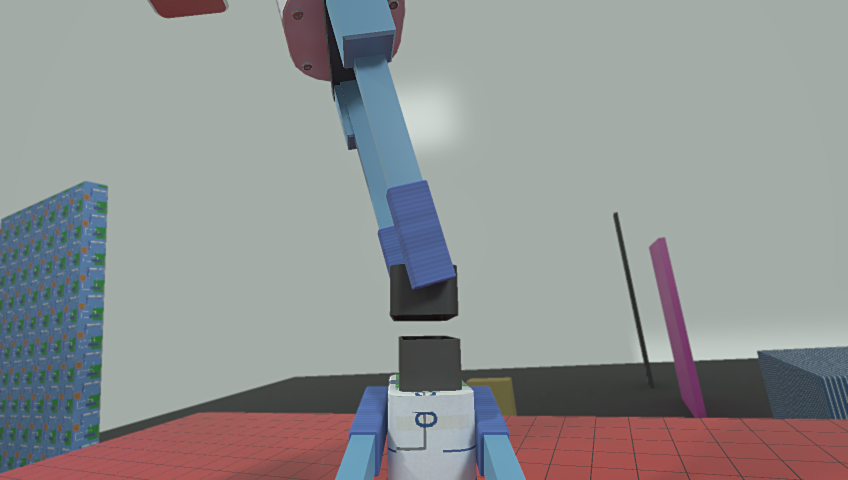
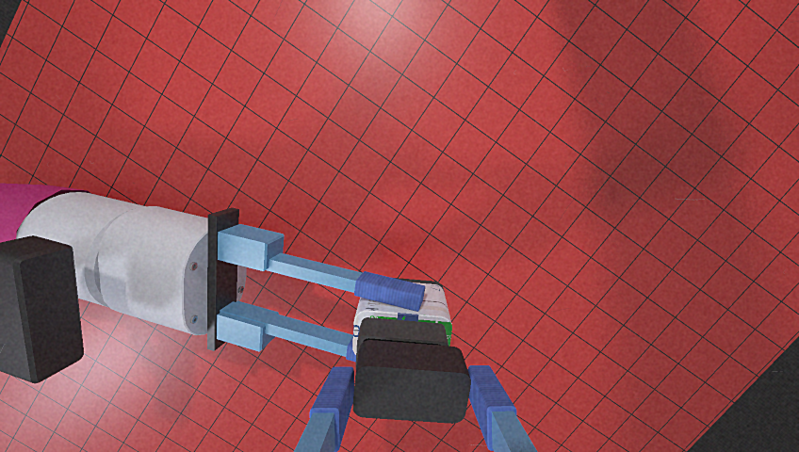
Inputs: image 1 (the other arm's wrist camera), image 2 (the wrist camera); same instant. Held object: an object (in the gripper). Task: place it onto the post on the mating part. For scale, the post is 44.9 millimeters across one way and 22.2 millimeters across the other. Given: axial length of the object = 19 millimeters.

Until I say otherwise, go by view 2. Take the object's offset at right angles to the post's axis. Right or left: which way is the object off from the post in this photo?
It's off to the right.

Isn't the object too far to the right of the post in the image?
Yes

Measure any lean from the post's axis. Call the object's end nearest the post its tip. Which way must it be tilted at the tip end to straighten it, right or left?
right

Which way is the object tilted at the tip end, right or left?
Left

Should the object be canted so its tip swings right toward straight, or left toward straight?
Right

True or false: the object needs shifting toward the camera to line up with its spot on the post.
False

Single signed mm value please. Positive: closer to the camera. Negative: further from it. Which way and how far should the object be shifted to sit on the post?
-0.9

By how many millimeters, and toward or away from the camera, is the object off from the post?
0.9 mm toward the camera.

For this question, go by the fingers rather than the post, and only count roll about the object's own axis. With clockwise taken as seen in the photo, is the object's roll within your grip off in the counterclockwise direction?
No

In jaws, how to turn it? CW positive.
-7°

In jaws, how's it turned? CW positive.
+7°
